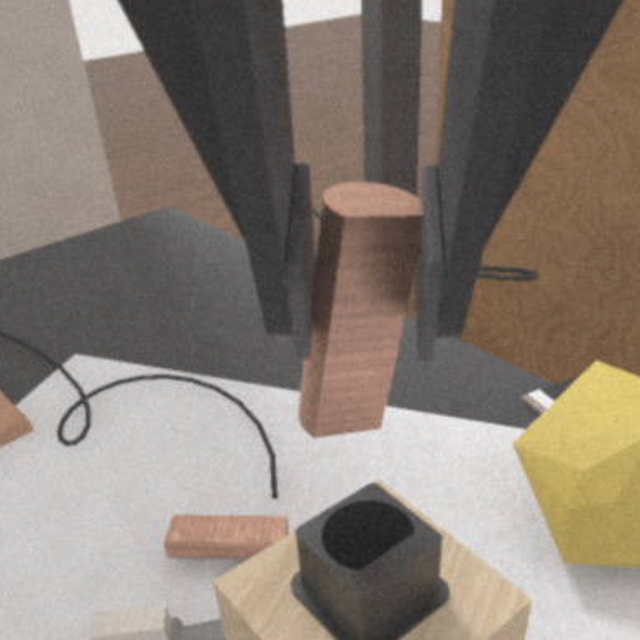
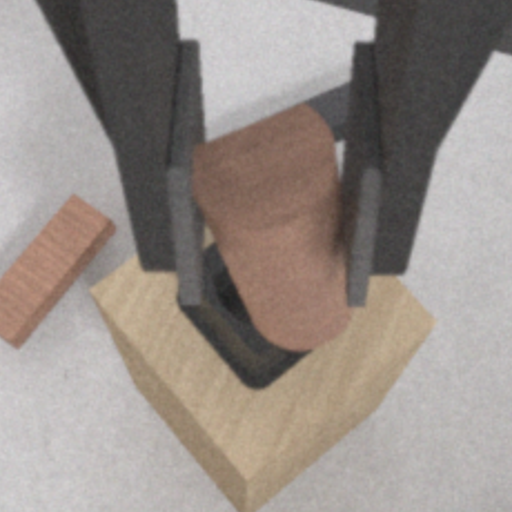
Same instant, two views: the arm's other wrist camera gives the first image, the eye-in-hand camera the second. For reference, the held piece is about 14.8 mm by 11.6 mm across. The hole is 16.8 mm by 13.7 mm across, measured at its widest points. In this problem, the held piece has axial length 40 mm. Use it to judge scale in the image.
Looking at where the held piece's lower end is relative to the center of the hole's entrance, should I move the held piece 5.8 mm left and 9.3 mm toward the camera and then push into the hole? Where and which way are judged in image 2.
No. That move goes the wrong way. Swing the held piece's rear end 10 degrees right, pivoting on its tip. Turn it 20 degrees counterclockwise, as seen from its rear end. Shift the held piece 5.8 mm left and 9.3 mm away from the camera. Then push it straight in.
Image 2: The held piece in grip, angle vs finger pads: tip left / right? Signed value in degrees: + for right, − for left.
+8
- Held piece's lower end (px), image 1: [340, 417]
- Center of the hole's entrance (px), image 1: [368, 534]
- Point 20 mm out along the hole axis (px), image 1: [366, 448]
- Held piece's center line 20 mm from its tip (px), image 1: [356, 321]
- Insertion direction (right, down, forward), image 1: [0.02, 0.81, 0.58]
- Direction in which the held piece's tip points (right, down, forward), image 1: [-0.14, 0.79, 0.60]
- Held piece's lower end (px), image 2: [302, 299]
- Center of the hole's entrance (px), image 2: [265, 276]
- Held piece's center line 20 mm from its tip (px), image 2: [284, 241]
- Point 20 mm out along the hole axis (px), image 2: [269, 227]
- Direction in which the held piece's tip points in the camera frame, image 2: [0.14, 0.30, 0.94]
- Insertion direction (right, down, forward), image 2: [-0.02, 0.27, 0.96]
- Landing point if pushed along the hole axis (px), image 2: [294, 336]
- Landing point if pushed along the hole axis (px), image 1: [343, 494]
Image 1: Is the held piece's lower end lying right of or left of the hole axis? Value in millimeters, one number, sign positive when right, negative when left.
-4.3
